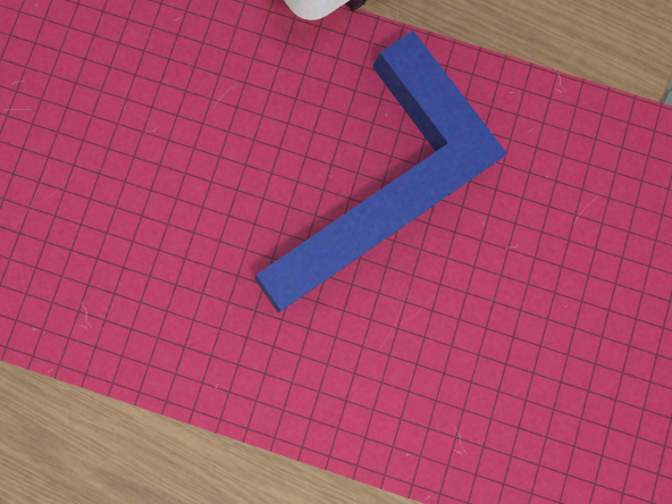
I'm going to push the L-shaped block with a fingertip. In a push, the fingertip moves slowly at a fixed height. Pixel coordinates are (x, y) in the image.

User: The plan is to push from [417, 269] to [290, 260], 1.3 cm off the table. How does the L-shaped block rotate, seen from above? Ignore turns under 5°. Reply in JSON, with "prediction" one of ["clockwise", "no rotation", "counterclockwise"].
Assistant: {"prediction": "clockwise"}
